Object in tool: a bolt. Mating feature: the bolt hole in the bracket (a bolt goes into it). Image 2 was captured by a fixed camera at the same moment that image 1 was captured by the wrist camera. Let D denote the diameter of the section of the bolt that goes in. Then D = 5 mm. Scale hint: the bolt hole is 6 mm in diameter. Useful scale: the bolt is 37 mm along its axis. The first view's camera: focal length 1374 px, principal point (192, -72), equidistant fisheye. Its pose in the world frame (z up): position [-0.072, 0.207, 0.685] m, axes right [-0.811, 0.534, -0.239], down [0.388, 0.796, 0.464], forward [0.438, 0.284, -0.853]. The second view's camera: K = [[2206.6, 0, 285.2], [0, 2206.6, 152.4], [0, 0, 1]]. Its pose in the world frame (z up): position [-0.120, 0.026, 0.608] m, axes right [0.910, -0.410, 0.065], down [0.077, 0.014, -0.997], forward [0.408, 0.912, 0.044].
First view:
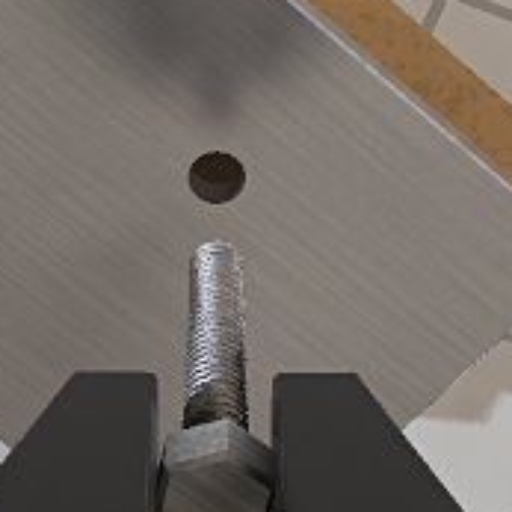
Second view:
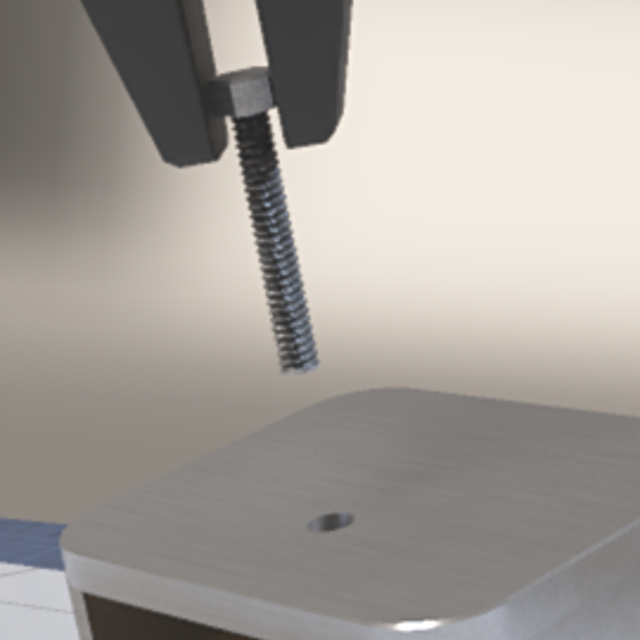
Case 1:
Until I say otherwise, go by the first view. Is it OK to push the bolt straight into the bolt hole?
Yes. It's lined up and straight, so slide it straight in.
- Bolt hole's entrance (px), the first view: (216, 178)
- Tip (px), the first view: (216, 262)
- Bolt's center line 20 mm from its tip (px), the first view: (215, 378)
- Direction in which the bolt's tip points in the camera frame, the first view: [0.02, -0.23, 0.97]
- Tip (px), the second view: (300, 369)
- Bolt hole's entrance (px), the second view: (331, 522)
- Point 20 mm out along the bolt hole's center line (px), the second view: (299, 366)
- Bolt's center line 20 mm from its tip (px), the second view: (268, 209)
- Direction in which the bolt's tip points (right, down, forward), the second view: [0.19, 0.96, 0.18]
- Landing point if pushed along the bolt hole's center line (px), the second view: (331, 522)
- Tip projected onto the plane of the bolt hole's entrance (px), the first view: (216, 176)
